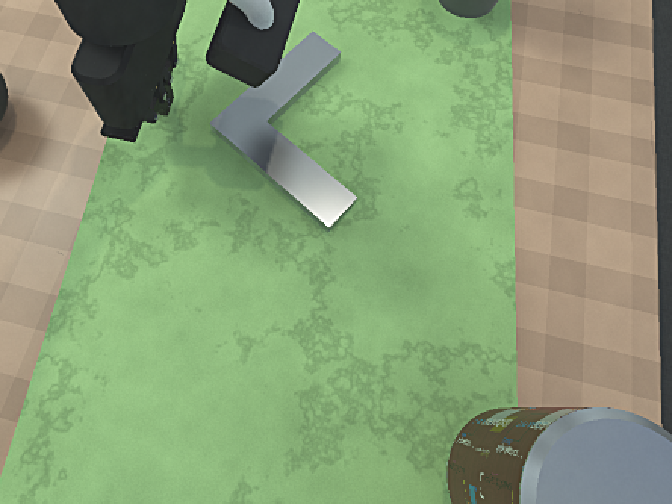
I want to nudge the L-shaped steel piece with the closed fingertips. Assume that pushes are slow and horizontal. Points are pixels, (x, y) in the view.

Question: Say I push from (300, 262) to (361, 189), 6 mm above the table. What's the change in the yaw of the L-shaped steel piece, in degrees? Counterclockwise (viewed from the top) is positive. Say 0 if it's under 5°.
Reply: 26
